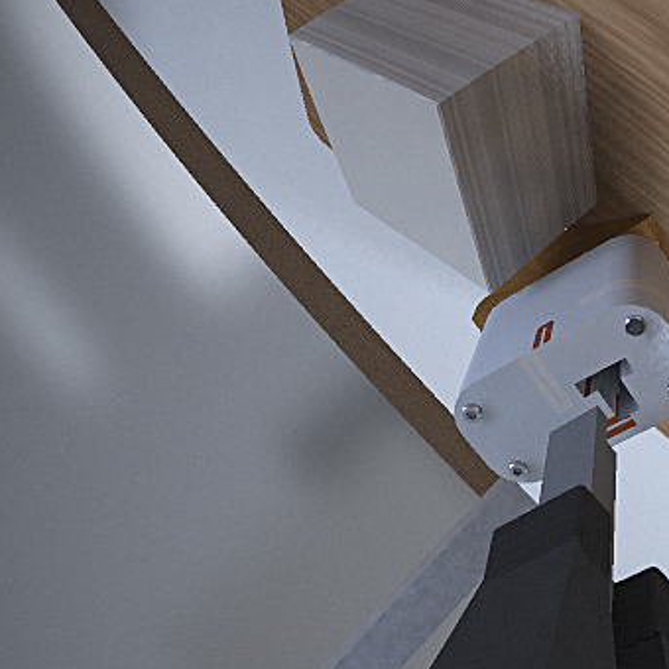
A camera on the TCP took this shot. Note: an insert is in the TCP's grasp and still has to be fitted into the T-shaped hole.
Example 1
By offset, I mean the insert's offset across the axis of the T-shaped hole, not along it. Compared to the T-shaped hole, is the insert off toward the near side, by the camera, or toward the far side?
Toward the far side, 6 mm.
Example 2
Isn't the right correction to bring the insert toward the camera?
Yes
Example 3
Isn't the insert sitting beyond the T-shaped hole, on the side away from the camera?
Yes
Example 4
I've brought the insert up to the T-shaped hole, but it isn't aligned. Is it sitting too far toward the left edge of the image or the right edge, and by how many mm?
The left edge, 4 mm
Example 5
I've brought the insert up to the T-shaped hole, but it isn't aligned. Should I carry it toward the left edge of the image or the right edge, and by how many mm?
The right edge, 4 mm
